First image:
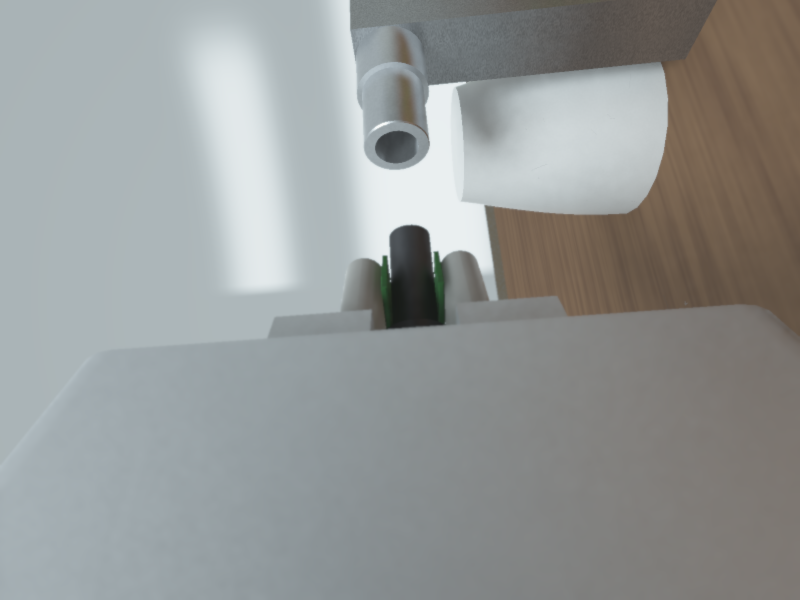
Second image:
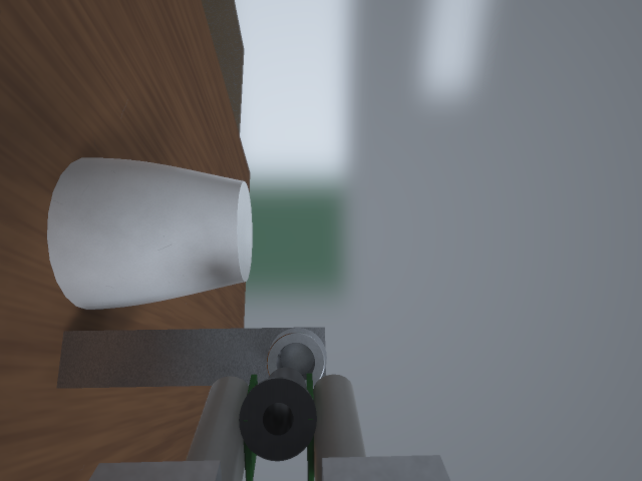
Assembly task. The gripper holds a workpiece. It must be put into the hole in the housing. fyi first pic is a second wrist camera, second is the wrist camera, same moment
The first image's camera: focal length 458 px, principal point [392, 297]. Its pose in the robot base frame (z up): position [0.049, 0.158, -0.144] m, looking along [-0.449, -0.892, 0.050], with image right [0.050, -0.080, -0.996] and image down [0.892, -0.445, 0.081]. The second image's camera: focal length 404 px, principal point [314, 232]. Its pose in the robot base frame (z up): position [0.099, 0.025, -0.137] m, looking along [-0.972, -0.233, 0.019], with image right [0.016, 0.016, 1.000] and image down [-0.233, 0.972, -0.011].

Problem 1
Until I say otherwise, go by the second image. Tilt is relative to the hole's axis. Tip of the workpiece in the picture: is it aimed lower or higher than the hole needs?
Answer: higher
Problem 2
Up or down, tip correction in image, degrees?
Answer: Down 3°
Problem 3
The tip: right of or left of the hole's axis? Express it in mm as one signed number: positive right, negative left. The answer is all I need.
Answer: -1.8
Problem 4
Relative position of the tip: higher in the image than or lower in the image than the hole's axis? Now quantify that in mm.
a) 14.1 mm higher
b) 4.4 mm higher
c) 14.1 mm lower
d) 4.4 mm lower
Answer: d
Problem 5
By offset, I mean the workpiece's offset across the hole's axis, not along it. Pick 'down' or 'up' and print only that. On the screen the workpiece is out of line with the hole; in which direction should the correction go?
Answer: up
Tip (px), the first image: [409, 237]
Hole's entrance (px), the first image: [396, 147]
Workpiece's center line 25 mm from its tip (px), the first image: [414, 310]
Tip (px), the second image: [285, 389]
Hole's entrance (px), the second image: [295, 362]
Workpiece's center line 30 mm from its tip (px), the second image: [279, 414]
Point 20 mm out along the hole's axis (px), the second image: [294, 367]
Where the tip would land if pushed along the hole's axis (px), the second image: [291, 374]
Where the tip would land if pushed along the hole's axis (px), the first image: [401, 137]
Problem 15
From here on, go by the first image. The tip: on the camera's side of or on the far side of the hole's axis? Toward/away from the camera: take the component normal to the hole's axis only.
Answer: Camera's side
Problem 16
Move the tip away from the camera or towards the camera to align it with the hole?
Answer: Away
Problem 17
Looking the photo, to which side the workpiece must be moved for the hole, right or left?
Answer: Left
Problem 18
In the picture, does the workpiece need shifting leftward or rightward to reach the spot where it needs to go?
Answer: It needs shifting leftward.
